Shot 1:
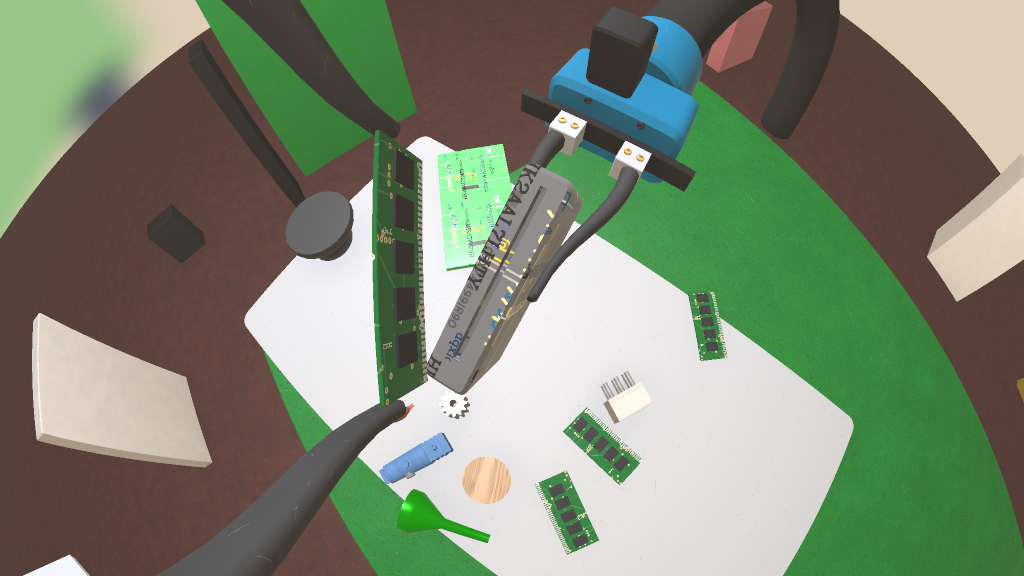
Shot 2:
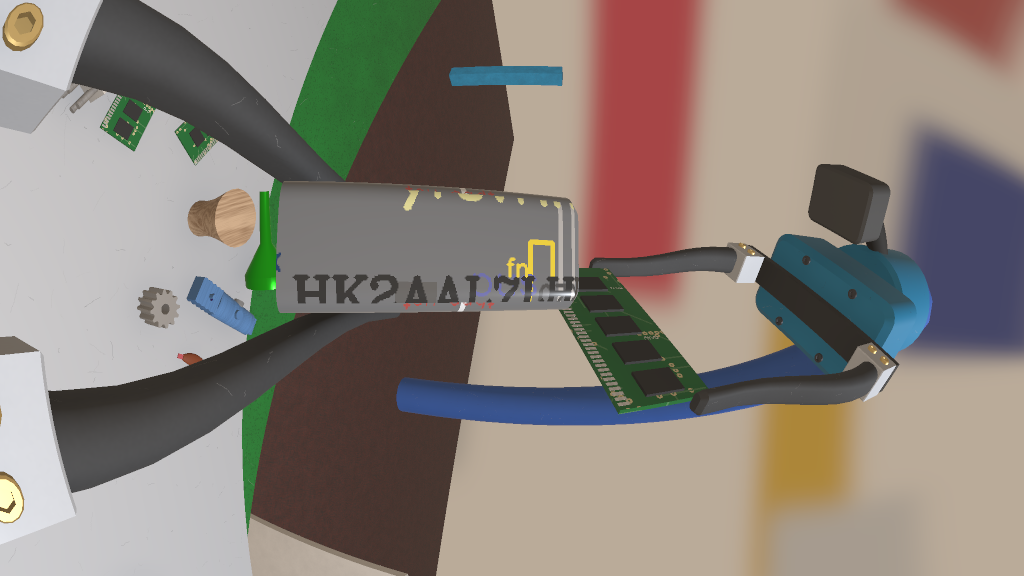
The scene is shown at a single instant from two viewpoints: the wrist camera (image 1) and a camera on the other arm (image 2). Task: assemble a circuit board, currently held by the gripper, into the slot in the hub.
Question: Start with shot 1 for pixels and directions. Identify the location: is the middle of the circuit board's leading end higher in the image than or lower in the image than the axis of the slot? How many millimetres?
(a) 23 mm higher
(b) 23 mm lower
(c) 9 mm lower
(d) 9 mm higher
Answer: d
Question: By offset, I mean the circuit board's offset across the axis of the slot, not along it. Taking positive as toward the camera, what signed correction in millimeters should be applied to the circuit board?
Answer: +18 mm
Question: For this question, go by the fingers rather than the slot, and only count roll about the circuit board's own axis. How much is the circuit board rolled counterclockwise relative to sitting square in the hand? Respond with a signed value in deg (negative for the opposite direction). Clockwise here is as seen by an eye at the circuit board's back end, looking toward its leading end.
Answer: 0
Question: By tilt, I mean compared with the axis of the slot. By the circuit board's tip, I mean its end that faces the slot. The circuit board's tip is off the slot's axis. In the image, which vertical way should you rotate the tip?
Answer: Up
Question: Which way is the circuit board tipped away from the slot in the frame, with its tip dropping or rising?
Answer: dropping
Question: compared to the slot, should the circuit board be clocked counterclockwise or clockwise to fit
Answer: clockwise
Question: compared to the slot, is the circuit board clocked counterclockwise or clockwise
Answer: counterclockwise
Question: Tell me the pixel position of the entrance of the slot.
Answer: (497, 278)
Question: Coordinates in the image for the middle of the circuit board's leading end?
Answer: (421, 269)
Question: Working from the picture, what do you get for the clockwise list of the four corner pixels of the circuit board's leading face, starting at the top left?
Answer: (418, 166), (422, 165), (427, 376), (423, 376)
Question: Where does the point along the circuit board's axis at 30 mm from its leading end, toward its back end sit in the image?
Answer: (380, 266)
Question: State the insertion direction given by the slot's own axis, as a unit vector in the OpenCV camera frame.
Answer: [0.24, -0.10, 0.97]
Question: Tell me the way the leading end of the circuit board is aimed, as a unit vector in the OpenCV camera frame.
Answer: [0.17, -0.01, 0.98]
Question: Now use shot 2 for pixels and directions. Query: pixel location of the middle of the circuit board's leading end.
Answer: (569, 326)
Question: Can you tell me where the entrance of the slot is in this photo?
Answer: (498, 263)
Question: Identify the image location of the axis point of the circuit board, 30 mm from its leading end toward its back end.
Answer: (644, 321)
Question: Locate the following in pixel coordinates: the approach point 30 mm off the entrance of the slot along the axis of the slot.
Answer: (585, 266)
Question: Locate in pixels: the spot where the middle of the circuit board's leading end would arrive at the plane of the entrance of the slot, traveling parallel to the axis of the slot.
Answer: (492, 329)
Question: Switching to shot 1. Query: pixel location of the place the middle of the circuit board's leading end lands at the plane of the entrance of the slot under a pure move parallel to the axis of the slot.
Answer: (450, 265)
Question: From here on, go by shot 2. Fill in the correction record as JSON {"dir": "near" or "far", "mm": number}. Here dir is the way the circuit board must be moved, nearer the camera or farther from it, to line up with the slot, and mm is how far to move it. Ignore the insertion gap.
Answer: {"dir": "near", "mm": 6}
